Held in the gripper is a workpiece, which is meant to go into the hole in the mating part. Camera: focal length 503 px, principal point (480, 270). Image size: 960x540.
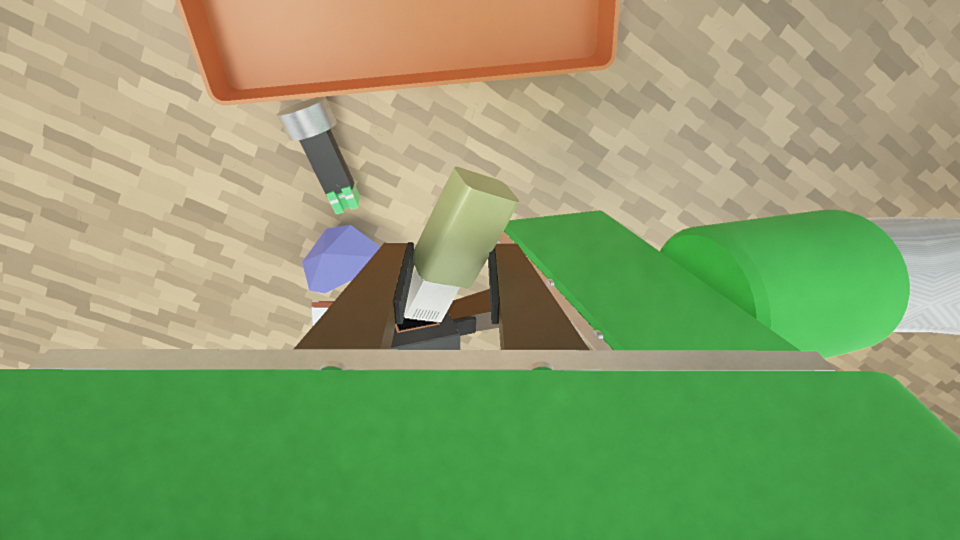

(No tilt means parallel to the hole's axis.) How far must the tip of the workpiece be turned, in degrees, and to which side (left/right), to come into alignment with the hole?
25 degrees, right

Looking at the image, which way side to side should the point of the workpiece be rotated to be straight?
Right

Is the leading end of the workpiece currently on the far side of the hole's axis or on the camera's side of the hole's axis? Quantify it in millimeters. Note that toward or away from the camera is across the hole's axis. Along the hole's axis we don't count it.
camera's side, 7.2 mm

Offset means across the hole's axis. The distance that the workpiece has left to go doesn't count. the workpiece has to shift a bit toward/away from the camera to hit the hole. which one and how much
away, 7.2 mm

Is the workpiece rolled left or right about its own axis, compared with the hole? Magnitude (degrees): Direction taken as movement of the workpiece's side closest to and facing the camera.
right, 3 deg
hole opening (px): (415, 321)
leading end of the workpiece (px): (419, 312)
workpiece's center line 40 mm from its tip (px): (480, 196)
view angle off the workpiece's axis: 57 deg
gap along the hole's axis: 8.0 mm
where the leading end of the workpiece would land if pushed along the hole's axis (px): (421, 334)
